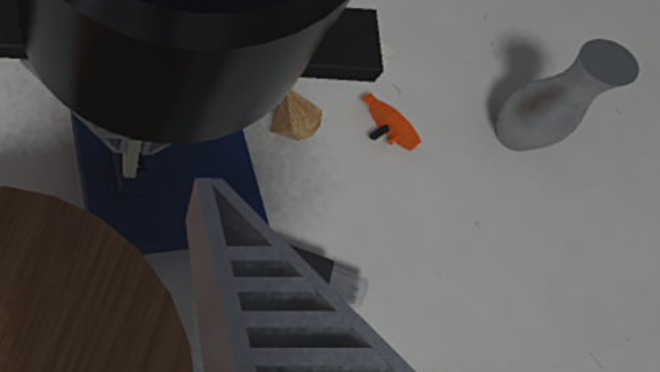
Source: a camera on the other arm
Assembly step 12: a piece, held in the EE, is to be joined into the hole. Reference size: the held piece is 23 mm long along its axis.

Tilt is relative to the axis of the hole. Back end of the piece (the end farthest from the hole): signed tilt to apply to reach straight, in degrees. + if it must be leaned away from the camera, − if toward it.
-7°
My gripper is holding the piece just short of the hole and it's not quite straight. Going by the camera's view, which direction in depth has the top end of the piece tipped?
Away from the camera
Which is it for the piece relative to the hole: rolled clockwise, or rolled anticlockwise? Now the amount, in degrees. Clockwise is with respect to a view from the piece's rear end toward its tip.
Clockwise, 9°
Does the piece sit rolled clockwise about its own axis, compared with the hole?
Yes
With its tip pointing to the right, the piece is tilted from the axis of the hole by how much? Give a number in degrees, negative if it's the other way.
2
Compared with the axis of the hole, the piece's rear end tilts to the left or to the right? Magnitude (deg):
Left, 2°
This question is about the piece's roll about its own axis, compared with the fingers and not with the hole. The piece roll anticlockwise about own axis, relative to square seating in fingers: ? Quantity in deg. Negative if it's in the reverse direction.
2
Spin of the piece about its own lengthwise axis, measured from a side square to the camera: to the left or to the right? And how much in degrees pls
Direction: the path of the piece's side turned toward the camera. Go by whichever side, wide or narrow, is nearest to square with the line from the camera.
Right, 8°
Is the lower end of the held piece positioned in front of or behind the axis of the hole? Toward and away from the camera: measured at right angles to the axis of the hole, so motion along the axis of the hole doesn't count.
In front
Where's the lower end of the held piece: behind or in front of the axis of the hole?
In front
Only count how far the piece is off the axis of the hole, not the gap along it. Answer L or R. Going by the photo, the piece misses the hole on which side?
L
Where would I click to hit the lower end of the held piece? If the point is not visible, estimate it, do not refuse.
(128, 166)
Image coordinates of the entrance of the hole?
(136, 157)
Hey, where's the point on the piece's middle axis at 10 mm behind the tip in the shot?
(131, 150)
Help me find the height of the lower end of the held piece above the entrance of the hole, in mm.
0.9 mm
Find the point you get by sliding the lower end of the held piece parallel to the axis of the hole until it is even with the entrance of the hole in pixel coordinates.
(128, 167)
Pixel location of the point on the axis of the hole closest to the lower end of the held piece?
(137, 156)
